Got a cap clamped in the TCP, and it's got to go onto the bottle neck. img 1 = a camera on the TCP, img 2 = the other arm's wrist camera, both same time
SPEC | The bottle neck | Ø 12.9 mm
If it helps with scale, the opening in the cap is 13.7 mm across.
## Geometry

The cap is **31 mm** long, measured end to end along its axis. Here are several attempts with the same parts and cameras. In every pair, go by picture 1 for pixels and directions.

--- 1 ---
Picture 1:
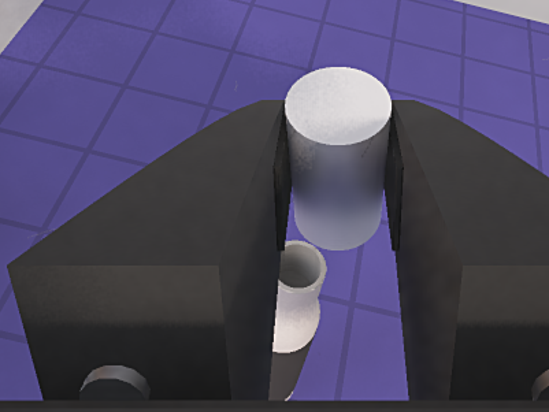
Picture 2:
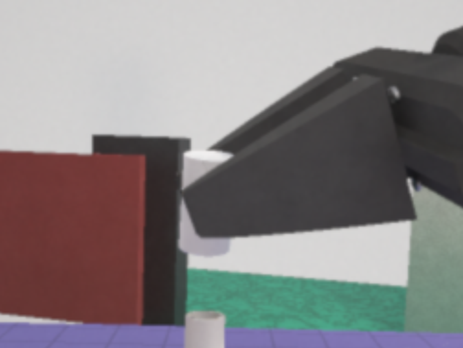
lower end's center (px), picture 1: [337, 213]
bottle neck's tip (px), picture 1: [297, 265]
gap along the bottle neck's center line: 0.021 m

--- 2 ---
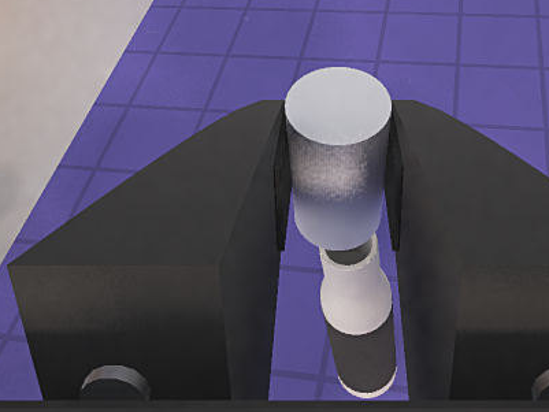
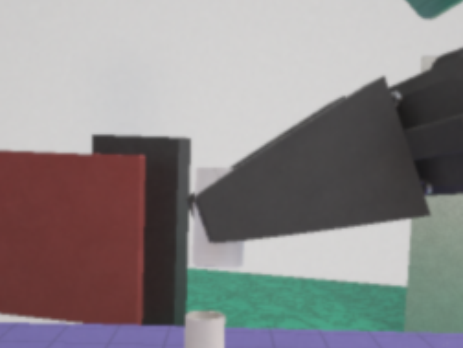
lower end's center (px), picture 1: [337, 213]
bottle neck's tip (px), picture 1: [348, 243]
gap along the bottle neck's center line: 0.017 m

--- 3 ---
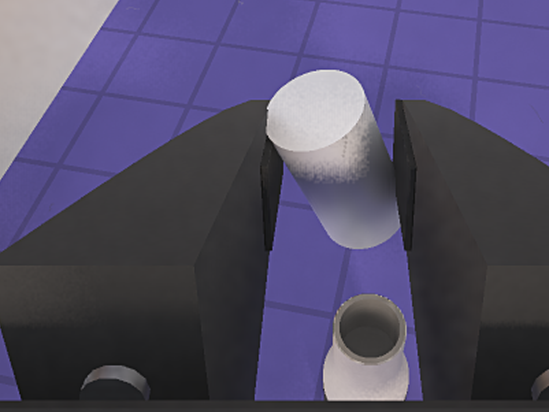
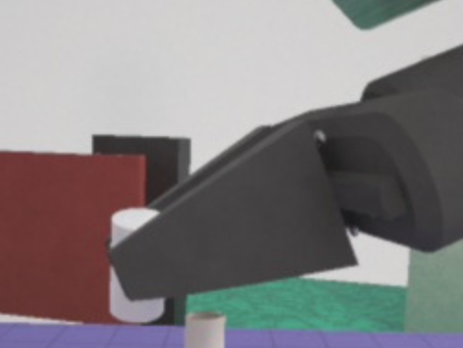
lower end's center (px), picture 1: [364, 210]
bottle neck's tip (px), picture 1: [369, 327]
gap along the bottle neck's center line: 0.002 m

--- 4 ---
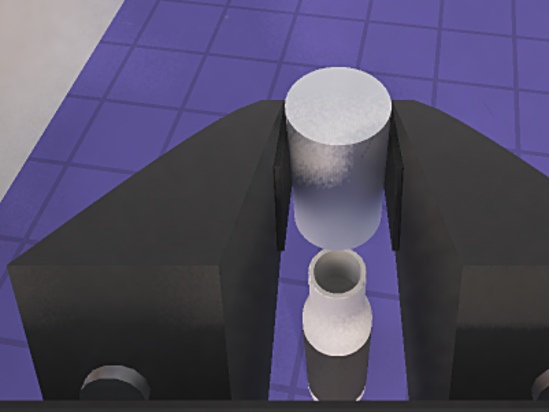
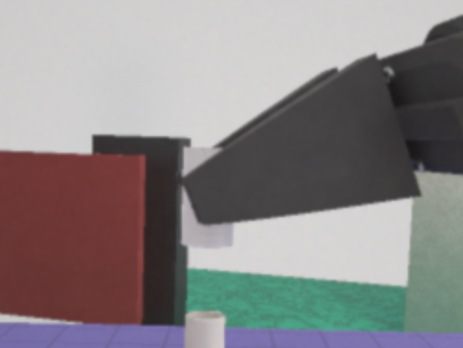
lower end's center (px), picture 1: [337, 213]
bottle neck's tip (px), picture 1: [337, 271]
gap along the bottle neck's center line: 0.023 m

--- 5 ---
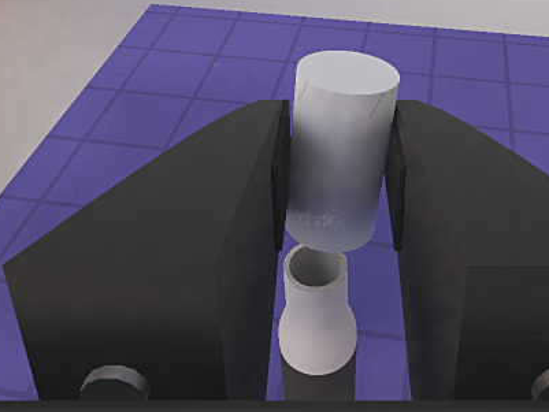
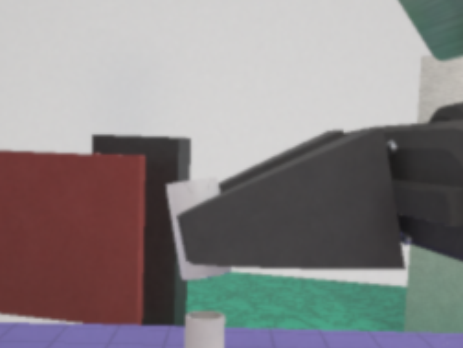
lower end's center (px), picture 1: [329, 223]
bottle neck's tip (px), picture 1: [315, 264]
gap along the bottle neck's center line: 0.013 m
